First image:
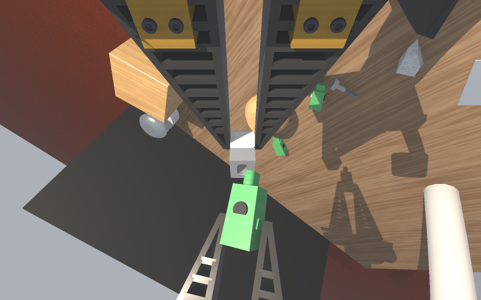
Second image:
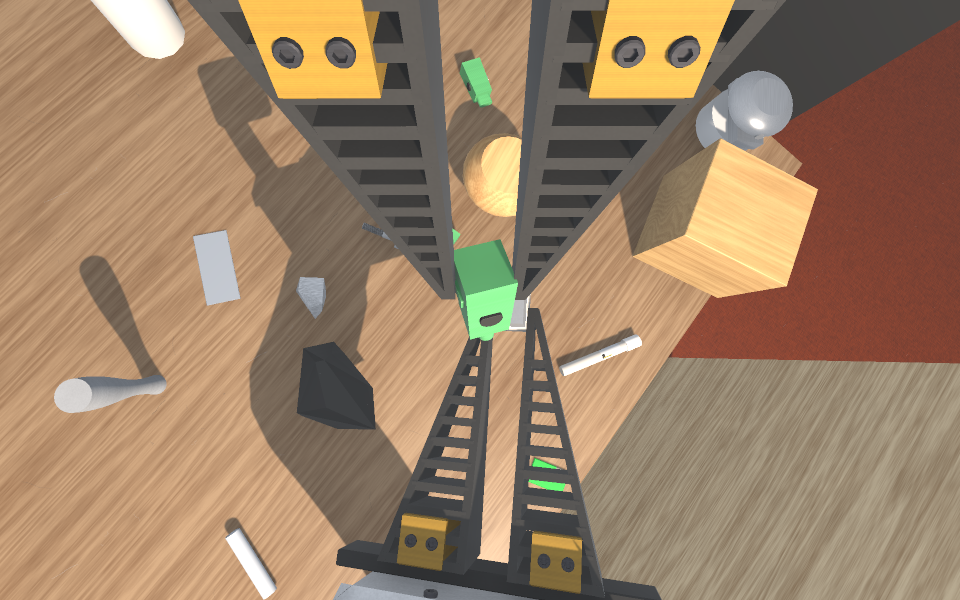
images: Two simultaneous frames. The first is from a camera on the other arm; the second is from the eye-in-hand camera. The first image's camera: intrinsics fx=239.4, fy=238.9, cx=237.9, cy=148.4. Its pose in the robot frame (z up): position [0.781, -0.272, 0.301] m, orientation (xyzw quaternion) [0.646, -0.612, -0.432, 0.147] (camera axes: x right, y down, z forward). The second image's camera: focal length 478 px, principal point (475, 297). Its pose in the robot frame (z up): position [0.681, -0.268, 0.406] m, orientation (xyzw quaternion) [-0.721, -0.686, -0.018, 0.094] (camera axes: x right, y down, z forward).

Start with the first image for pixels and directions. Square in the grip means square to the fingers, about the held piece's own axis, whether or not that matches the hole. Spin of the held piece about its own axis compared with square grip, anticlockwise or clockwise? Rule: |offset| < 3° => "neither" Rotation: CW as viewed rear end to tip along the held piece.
Anticlockwise
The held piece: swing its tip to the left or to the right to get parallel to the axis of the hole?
Left
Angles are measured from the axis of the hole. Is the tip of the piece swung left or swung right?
It's swung right.
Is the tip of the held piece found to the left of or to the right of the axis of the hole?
Right
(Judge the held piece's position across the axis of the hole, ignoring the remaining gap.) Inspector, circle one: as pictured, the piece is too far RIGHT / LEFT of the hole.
Right
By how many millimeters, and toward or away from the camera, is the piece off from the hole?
14 mm toward the camera.
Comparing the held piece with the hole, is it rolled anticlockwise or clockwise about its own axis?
Anticlockwise
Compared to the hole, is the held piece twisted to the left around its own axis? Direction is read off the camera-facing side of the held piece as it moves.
Yes
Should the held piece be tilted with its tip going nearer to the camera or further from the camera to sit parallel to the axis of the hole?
Further
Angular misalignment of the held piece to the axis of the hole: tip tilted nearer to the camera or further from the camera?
Nearer
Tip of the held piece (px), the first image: (252, 172)
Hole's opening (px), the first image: (242, 169)
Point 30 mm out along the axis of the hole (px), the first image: (242, 216)
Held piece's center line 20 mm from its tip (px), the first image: (247, 209)
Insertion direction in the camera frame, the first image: [0.01, -0.82, 0.57]
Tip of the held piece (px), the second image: (483, 326)
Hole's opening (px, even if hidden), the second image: (505, 295)
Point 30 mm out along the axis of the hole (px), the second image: (491, 276)
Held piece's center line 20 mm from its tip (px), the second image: (483, 298)
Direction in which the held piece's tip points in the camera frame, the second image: [0.01, 0.53, 0.85]
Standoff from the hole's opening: 10 mm
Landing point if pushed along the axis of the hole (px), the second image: (488, 330)
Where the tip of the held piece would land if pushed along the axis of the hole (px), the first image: (252, 157)
